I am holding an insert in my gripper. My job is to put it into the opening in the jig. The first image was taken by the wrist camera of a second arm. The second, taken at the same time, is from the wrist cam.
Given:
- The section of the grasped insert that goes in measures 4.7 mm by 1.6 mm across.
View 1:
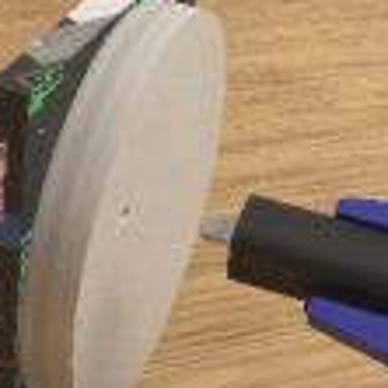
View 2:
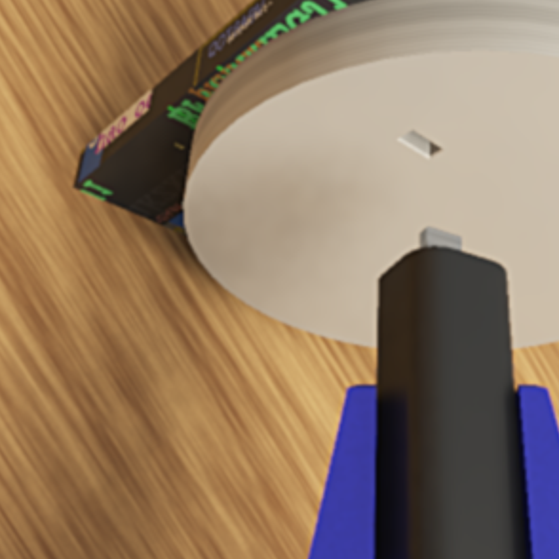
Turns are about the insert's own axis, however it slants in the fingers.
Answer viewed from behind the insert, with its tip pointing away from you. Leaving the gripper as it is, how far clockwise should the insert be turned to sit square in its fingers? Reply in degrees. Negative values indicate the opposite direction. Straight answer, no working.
-29.1
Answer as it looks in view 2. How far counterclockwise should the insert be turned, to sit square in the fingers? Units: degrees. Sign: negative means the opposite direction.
29.1
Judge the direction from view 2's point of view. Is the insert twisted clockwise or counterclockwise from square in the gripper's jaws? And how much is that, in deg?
Clockwise, 29.1°
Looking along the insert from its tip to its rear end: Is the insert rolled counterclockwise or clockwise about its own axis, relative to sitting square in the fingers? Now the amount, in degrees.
Counterclockwise, 29.1°
